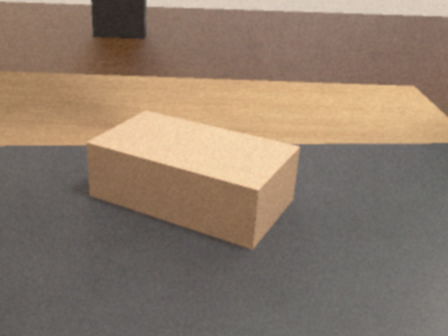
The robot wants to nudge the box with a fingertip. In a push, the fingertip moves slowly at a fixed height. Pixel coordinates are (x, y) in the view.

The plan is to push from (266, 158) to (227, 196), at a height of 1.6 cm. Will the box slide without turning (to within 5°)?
No
